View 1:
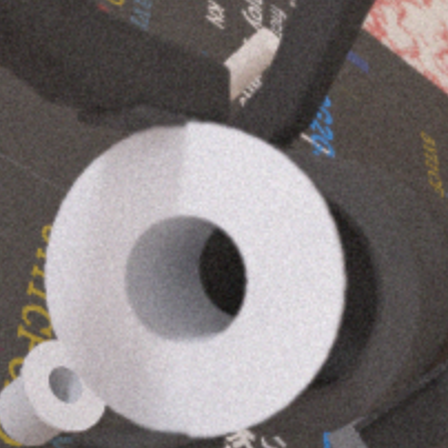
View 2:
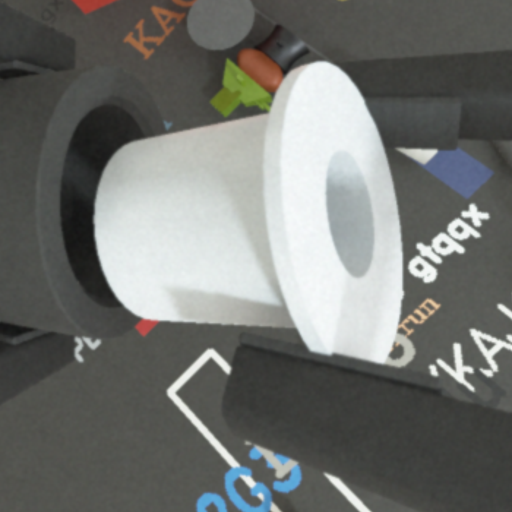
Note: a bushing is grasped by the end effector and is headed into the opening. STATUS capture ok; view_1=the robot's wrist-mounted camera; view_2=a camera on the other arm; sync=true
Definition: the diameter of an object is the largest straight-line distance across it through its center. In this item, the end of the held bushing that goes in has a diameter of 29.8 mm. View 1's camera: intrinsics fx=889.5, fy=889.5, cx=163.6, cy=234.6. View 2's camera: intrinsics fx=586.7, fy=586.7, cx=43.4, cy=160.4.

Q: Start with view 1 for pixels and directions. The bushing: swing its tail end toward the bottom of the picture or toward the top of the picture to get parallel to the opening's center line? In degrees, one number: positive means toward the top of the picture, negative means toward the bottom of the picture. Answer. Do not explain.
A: 1.4

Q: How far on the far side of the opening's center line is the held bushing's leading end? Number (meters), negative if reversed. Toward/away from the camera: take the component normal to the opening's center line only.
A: 0.0006

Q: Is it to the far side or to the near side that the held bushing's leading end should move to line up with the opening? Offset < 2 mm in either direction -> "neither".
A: neither

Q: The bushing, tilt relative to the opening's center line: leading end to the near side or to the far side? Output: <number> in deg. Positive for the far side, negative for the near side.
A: 10.9
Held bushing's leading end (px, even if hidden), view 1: (247, 268)
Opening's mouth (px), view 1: (274, 293)
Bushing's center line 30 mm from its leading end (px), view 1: (188, 279)
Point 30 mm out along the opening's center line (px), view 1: (184, 309)
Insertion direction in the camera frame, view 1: [0.52, -0.02, 0.85]
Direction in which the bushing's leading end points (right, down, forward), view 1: [0.35, -0.01, 0.94]
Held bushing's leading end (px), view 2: (153, 228)
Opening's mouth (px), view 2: (120, 200)
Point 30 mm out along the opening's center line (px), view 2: (298, 204)
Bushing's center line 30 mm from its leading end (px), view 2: (340, 213)
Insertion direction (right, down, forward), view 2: [-0.80, 0.02, 0.60]
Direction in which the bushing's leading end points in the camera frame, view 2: [-0.69, 0.14, 0.71]
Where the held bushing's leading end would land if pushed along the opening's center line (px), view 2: (115, 226)
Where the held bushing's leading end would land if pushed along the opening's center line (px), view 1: (266, 266)

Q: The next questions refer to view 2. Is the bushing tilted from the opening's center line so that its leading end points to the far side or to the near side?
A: Far side

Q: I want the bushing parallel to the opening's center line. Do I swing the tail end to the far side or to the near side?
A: Far side
